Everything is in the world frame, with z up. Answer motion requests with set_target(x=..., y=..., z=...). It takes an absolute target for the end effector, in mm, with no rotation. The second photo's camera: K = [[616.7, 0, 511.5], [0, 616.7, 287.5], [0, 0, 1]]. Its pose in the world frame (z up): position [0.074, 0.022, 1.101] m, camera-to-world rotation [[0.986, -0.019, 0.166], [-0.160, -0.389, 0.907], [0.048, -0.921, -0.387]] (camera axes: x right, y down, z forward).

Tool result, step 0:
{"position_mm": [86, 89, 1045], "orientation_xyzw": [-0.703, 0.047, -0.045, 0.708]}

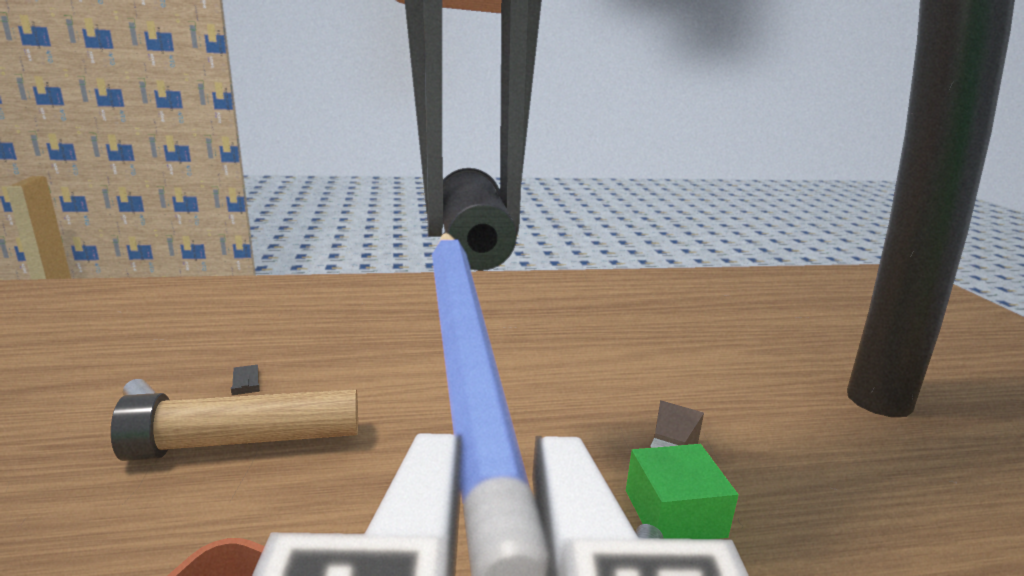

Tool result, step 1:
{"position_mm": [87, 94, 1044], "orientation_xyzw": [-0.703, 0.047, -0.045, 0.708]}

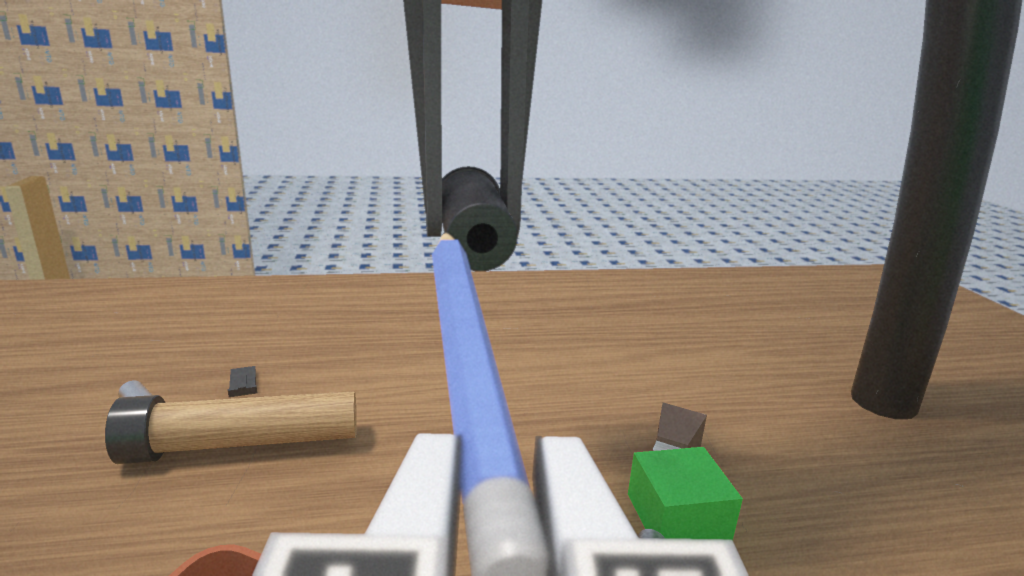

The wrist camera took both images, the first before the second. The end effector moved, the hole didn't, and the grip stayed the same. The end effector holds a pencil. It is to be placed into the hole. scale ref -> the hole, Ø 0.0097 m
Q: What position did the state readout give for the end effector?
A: [87, 94, 1044]
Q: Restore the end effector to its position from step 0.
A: set_target(x=86, y=89, z=1045)
